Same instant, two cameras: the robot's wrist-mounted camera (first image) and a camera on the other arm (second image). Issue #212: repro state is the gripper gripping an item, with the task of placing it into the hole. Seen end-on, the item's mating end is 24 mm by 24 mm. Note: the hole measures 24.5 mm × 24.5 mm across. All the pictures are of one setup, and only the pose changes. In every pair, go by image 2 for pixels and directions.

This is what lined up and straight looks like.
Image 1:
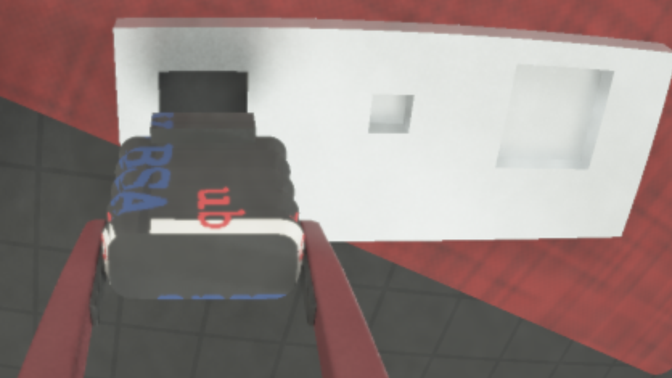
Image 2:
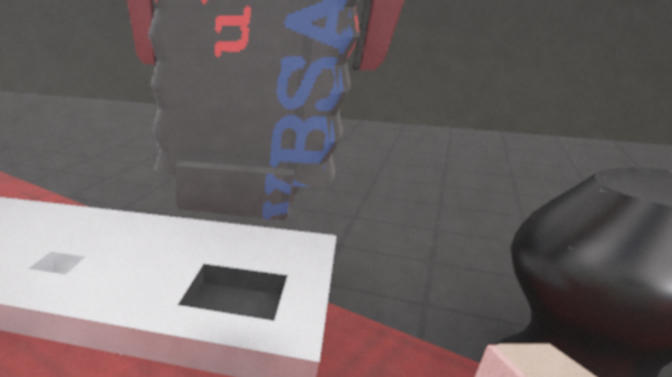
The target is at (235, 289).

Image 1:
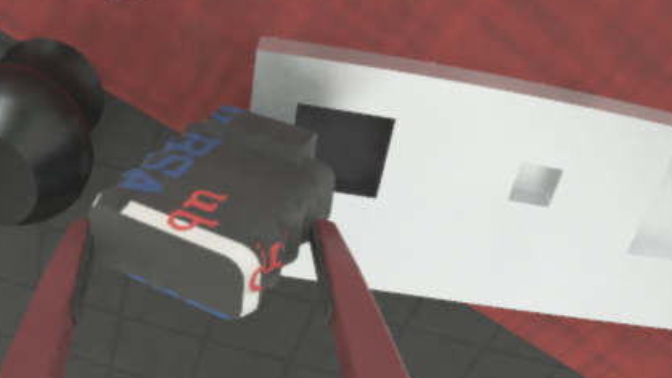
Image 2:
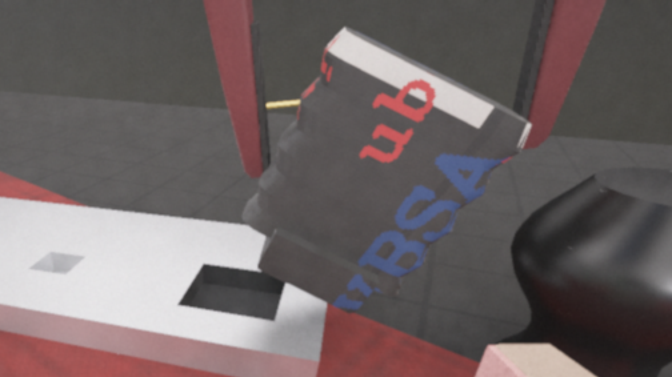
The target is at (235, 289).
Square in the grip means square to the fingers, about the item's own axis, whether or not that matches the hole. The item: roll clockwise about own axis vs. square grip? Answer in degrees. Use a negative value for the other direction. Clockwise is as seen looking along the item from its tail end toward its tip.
1
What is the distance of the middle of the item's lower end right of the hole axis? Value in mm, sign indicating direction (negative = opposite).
17
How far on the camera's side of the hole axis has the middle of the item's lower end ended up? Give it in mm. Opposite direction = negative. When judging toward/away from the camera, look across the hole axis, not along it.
3
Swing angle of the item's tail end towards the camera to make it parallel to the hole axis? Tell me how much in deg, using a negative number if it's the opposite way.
-3

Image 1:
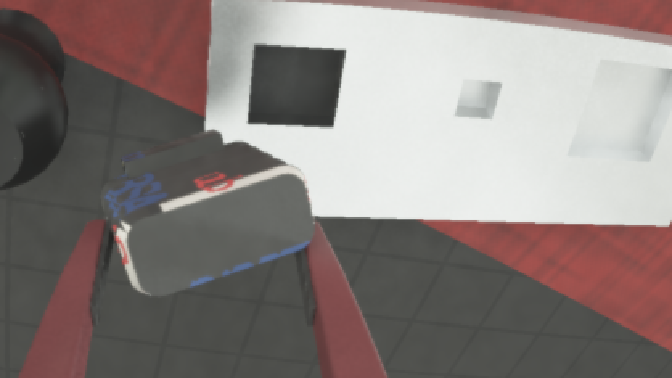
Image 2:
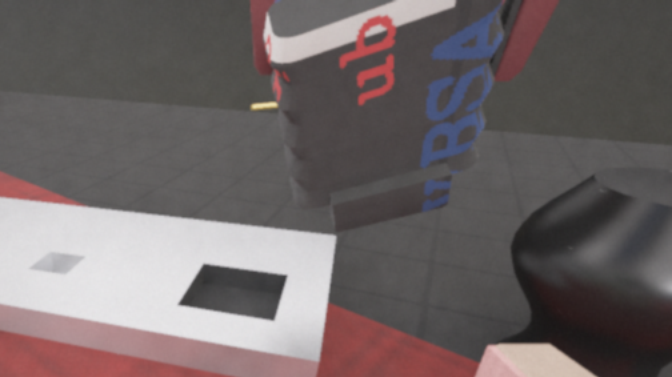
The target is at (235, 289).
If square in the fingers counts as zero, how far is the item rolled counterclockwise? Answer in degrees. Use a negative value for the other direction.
15
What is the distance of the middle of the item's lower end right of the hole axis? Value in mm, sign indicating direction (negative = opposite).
31
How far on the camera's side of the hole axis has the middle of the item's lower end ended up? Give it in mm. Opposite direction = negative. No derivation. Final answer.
-15
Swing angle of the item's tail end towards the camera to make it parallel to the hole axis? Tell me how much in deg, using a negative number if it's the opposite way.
-25

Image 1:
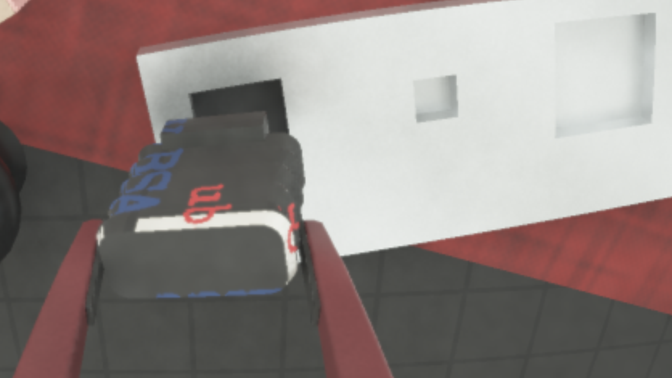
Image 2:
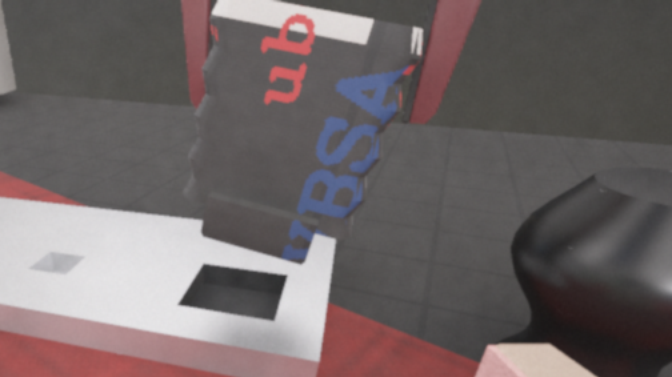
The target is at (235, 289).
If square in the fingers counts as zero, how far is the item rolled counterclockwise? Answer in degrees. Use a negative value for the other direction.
10
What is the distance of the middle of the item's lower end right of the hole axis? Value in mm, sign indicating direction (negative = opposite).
5
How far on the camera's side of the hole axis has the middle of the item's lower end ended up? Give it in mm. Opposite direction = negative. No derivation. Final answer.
0

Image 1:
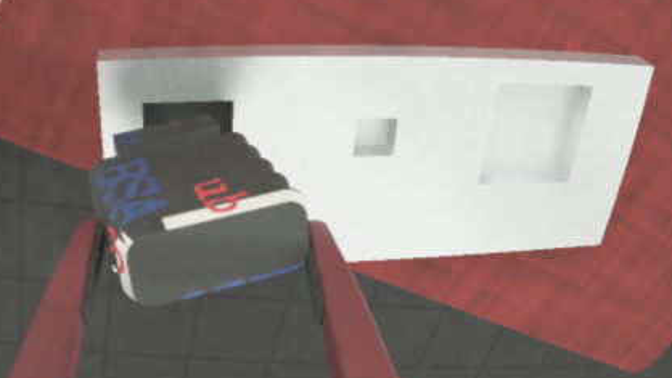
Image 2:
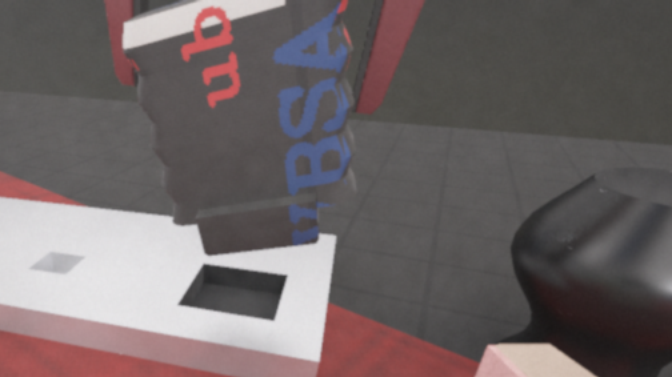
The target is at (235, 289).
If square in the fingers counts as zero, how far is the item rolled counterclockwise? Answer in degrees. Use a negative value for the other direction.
6
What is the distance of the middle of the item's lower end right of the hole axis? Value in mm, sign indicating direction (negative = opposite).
6
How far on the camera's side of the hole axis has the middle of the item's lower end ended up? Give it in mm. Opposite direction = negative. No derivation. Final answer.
5
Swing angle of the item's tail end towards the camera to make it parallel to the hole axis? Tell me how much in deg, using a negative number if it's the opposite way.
-5
